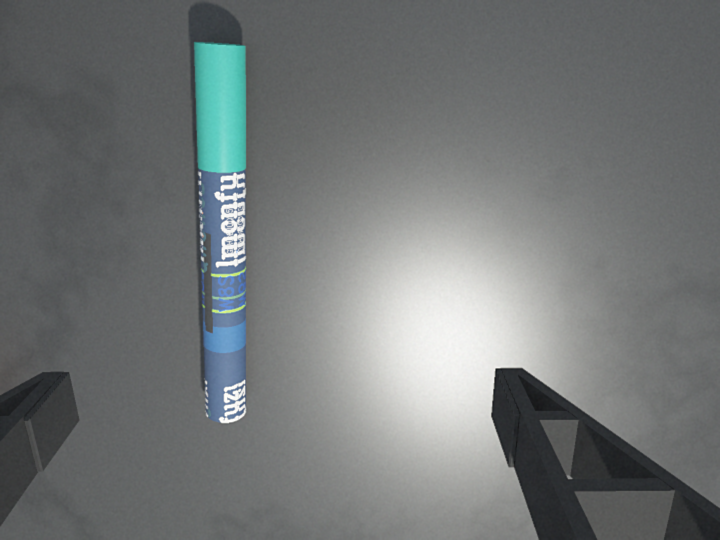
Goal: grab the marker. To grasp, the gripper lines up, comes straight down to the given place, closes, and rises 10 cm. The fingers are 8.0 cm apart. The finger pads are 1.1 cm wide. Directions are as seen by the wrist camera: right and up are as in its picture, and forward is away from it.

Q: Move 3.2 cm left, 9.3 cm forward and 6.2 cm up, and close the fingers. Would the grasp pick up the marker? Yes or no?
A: Yes

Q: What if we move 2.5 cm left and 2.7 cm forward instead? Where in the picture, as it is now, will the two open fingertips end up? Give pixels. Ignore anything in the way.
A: (24, 371) and (362, 368)

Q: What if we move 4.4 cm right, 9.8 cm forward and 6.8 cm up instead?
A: (329, 147) and (555, 145)

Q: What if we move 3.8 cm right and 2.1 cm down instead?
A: (272, 506) and (690, 502)

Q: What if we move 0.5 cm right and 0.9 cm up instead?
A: (99, 351) and (517, 347)
